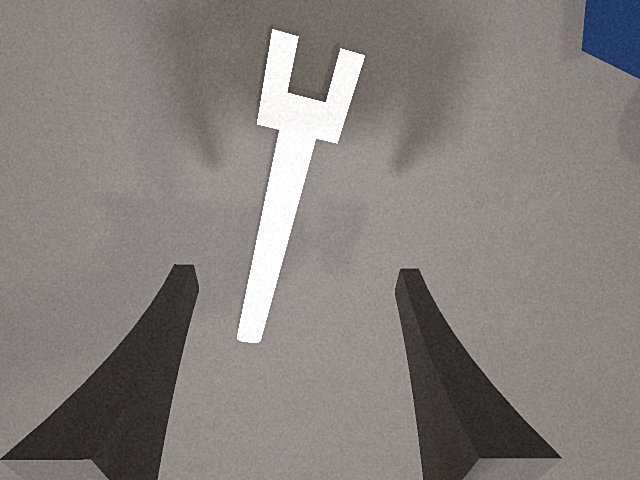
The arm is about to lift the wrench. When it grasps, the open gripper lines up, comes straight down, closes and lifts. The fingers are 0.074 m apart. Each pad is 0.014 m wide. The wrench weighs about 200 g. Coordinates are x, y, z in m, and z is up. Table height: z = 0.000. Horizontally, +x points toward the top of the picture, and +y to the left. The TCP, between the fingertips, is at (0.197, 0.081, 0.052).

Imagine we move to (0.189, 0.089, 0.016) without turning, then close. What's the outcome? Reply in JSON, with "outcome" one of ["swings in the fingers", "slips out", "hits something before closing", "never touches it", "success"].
{"outcome": "never touches it"}

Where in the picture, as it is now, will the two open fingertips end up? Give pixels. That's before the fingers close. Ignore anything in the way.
(200, 232) and (364, 235)

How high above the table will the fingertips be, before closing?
0.016 m

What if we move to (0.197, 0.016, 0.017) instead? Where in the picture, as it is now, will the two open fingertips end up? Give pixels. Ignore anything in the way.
(365, 216) and (530, 220)

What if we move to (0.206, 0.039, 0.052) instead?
(310, 257) and (516, 261)

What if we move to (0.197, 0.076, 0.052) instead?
(209, 275) and (410, 279)

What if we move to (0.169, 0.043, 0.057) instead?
(302, 335) and (482, 336)
